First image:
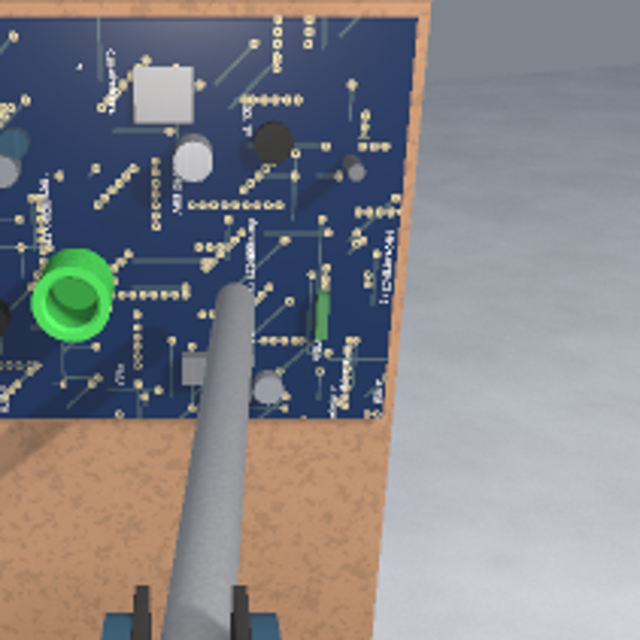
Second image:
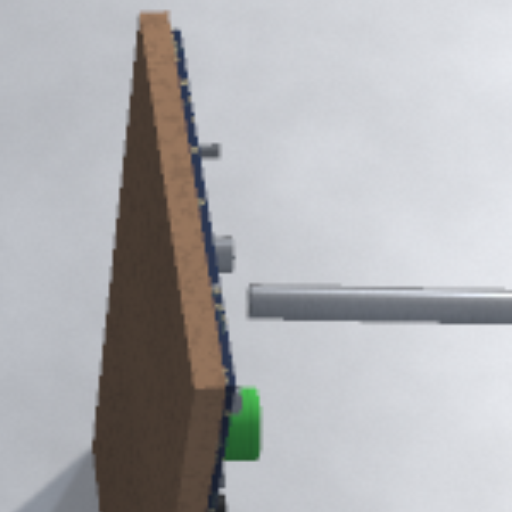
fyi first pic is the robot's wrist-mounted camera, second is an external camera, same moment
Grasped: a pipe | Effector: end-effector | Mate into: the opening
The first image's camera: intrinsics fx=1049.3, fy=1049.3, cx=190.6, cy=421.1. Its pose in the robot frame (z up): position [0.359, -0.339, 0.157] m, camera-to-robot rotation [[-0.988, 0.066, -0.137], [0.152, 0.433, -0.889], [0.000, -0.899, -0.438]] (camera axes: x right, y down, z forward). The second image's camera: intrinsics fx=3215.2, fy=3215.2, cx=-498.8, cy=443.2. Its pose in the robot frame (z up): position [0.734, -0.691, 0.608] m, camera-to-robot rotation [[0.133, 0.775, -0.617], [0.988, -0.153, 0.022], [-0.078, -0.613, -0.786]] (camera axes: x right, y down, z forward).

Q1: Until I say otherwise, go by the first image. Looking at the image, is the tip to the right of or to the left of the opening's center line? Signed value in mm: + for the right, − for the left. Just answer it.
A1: 30
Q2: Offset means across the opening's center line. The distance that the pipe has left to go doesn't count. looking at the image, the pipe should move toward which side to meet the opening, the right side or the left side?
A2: the left side
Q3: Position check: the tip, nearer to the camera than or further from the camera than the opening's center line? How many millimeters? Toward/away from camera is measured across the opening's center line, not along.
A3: nearer, 5 mm
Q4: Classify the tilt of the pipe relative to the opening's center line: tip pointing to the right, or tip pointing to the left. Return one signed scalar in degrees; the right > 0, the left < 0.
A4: 4.4
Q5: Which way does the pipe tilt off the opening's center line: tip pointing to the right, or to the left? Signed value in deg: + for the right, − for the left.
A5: 4.4
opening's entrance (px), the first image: (71, 305)
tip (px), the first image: (236, 302)
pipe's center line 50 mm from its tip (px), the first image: (222, 419)
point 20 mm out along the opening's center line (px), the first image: (58, 344)
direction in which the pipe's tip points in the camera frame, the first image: [0.08, -0.44, 0.90]
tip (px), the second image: (249, 301)
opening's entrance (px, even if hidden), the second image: (255, 423)
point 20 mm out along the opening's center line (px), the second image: (356, 420)
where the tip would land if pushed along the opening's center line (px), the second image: (237, 301)
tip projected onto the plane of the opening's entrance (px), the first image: (235, 297)
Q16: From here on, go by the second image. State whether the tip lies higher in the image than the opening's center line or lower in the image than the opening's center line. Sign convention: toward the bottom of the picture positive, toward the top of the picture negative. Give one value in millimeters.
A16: -25
